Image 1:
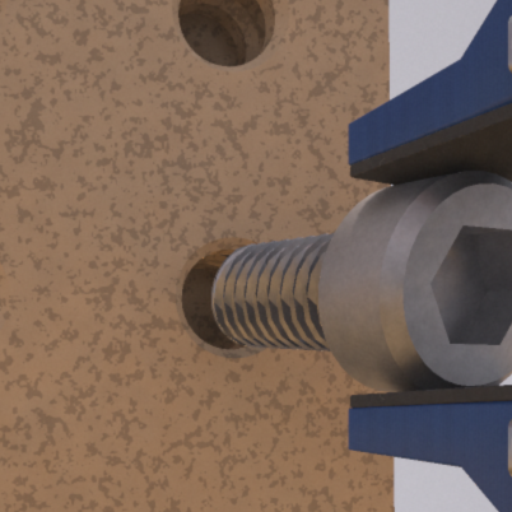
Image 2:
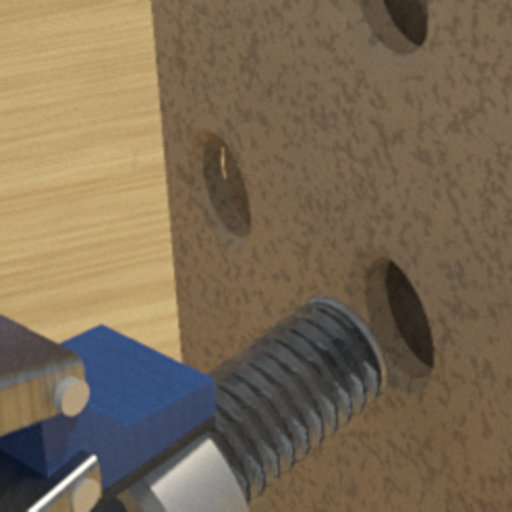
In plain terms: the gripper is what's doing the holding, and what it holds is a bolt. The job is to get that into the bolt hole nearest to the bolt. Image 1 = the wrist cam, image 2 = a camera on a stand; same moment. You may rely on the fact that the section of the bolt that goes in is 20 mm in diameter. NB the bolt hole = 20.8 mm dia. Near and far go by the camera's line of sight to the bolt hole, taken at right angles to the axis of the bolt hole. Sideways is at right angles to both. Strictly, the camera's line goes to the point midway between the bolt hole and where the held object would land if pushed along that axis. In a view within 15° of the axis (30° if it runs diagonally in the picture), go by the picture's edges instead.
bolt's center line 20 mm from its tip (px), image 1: [325, 293]
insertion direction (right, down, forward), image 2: [0.86, -0.23, 0.45]

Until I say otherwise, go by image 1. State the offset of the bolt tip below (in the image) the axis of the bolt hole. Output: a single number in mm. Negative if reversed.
+1.2

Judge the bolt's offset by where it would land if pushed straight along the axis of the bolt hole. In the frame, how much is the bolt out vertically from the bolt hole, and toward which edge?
1.2 mm, toward the bottom edge
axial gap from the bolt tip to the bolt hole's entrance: 8.5 mm
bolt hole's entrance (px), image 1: [234, 297]
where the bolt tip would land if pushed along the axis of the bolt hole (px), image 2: [390, 328]

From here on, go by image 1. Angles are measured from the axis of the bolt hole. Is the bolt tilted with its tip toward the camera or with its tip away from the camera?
It's tilted 8° with its tip toward the camera.

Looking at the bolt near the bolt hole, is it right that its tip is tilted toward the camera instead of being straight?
Yes

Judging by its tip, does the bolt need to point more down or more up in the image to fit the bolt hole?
down

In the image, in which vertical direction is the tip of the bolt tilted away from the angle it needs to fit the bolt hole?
Up
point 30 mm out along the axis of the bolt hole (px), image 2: [233, 381]
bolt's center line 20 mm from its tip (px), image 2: [260, 413]
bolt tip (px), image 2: [347, 345]
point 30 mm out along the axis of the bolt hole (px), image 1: [307, 265]
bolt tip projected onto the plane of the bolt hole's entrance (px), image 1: [234, 304]
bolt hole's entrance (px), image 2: [389, 321]
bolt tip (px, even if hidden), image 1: [252, 296]

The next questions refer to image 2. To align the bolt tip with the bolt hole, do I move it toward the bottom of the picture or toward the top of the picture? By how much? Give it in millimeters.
1.0 mm up

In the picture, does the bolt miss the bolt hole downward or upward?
It misses downward in the picture.
